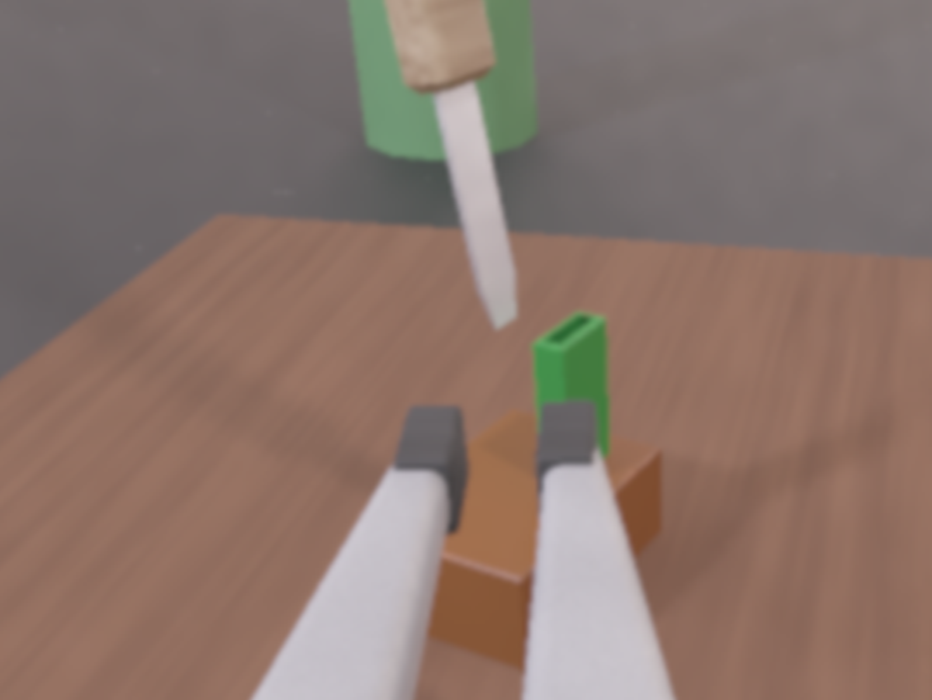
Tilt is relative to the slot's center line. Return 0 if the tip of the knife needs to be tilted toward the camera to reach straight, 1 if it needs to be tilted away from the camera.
1
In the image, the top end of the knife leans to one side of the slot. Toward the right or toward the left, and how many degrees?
Toward the left, 8°
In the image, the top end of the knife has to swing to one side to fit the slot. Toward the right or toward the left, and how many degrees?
Toward the right, 8°
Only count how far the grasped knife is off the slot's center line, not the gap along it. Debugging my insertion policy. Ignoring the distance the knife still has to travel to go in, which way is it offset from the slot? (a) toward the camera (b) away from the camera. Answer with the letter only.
a
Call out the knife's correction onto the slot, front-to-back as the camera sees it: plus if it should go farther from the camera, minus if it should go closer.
+3.8 mm
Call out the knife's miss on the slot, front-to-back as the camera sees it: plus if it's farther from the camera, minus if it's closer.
-3.8 mm
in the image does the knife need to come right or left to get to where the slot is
right
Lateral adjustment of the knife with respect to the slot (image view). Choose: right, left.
Right
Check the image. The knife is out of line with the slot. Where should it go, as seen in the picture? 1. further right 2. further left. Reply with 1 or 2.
1
